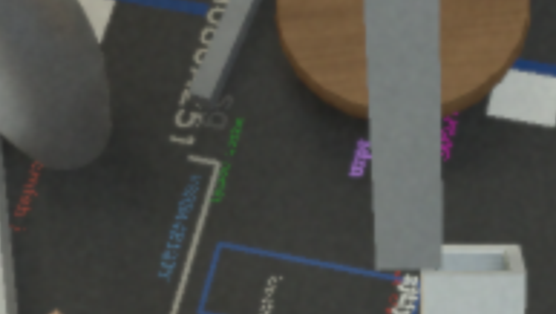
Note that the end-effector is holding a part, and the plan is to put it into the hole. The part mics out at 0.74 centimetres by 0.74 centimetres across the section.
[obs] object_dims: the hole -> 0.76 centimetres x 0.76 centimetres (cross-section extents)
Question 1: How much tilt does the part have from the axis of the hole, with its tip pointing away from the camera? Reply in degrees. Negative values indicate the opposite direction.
17
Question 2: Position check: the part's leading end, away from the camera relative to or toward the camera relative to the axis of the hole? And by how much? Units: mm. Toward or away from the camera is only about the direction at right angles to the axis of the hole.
Toward, 0.4 mm
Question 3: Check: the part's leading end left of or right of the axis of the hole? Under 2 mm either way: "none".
Left
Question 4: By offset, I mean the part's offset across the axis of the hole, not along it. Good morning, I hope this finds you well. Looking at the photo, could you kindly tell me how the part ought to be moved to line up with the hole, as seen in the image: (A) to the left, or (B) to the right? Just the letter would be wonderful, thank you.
B
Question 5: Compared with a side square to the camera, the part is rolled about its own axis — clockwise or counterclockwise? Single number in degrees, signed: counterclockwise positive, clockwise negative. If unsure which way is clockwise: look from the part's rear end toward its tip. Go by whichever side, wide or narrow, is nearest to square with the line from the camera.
-1
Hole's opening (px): (471, 259)
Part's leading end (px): (409, 251)
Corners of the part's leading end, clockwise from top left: (377, 234), (441, 232), (442, 268), (376, 270)
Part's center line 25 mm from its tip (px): (403, 50)
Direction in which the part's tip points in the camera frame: [0.02, 0.80, 0.60]
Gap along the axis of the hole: 1.2 mm
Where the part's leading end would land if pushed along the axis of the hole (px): (409, 261)
